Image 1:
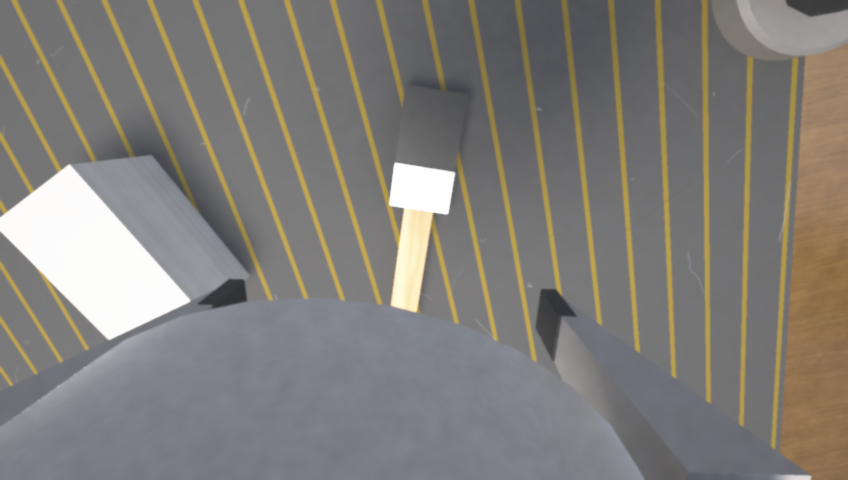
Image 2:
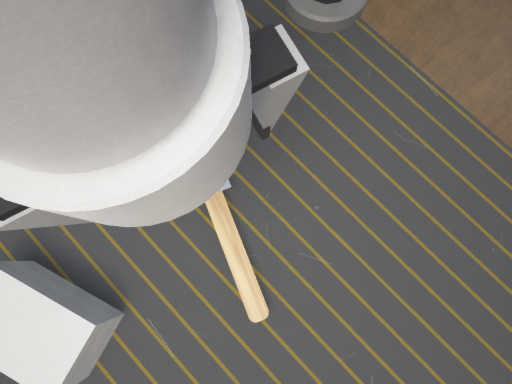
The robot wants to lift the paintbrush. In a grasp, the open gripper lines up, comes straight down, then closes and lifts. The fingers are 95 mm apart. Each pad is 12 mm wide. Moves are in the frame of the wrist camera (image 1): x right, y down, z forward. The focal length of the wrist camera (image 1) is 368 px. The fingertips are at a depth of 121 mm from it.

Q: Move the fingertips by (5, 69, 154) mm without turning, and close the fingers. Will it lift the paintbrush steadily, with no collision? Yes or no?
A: Yes

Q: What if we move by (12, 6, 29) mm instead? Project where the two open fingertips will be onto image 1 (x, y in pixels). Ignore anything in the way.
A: (312, 302) and (546, 310)

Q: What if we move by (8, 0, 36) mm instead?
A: (307, 285) and (531, 293)
